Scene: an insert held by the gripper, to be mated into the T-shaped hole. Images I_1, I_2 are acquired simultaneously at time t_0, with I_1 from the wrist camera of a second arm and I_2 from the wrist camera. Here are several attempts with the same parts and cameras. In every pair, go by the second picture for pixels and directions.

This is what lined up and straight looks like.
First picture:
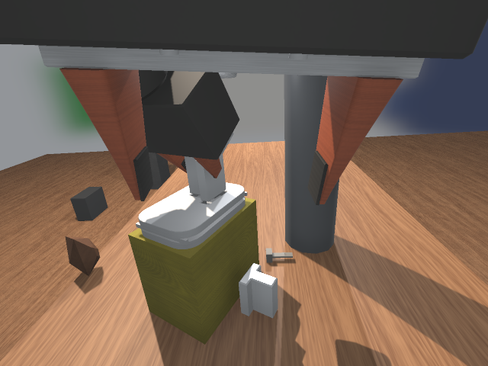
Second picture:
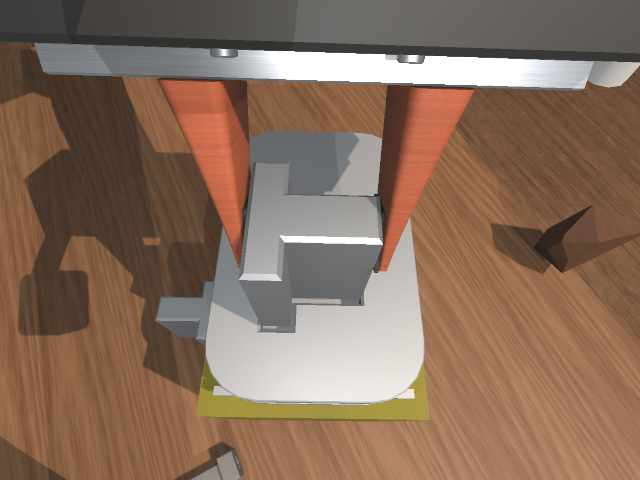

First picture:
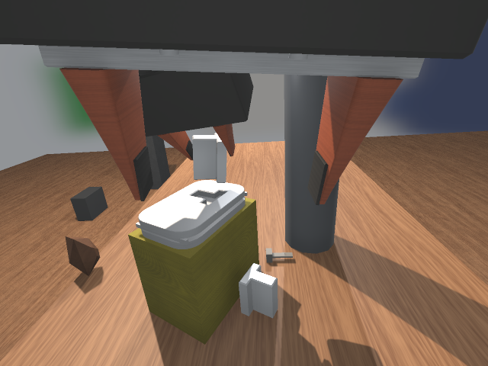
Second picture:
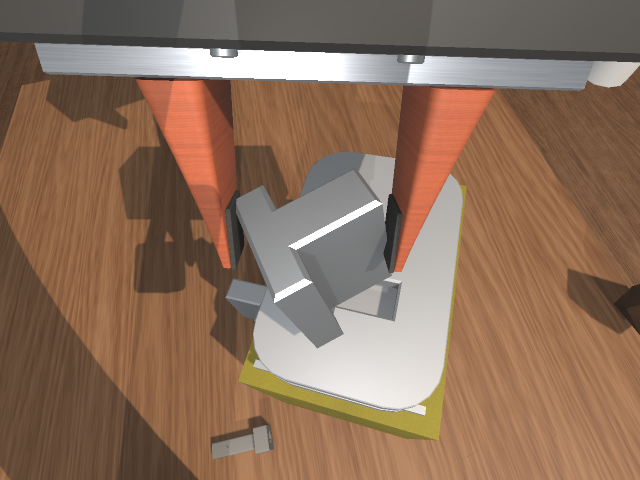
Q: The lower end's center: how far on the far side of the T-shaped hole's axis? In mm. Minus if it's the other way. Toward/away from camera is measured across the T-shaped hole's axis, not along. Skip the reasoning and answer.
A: -5

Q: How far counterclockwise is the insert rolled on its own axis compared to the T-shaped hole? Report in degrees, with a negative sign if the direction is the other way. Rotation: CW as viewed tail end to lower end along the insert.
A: 40.9
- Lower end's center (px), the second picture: (340, 284)

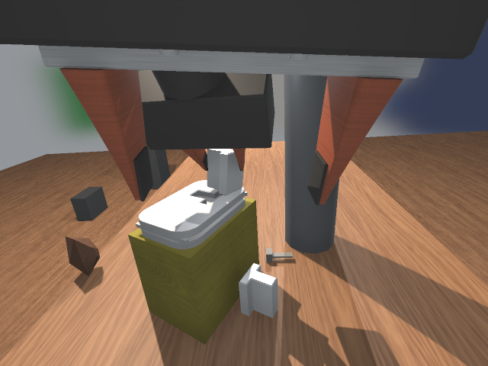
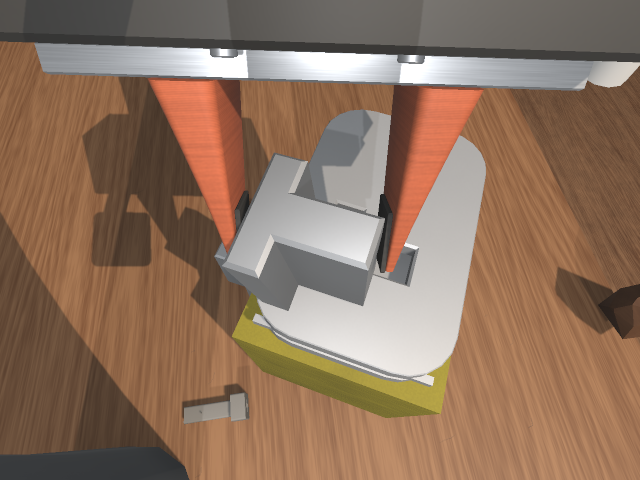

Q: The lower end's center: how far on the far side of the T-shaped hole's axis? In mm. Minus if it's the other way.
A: -15

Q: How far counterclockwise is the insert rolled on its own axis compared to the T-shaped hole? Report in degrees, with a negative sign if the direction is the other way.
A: -0.6
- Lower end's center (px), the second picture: (323, 273)

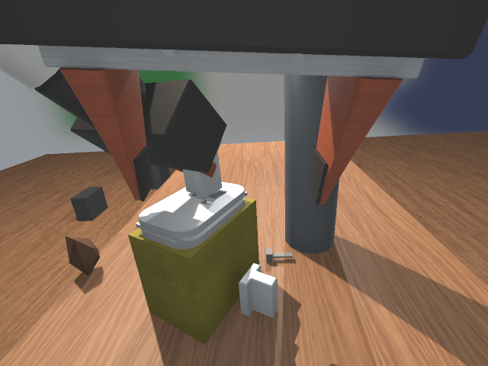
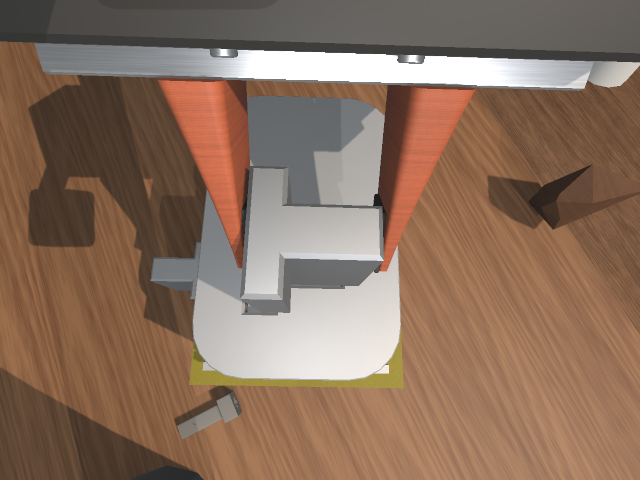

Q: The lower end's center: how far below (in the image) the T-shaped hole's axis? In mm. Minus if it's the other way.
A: 1

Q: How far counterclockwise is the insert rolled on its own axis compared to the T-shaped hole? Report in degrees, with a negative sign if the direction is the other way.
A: 0.0
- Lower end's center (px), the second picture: (311, 266)

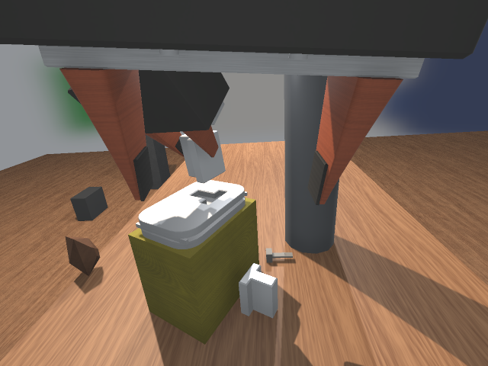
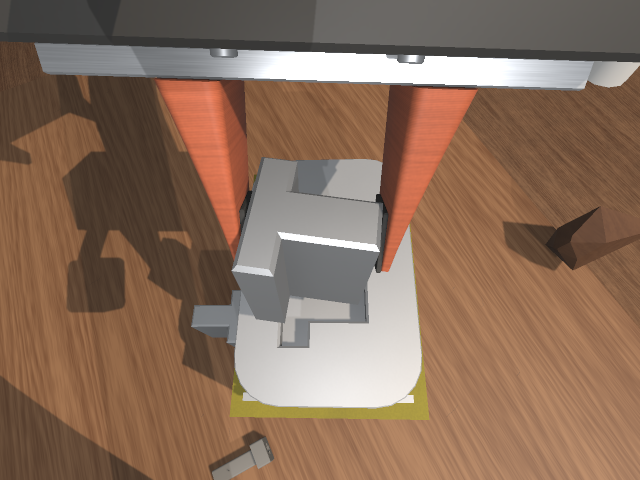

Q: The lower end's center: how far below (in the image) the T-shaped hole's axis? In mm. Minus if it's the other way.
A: -2

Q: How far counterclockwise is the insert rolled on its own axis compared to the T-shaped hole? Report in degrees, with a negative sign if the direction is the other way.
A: -7.0
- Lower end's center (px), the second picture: (312, 280)
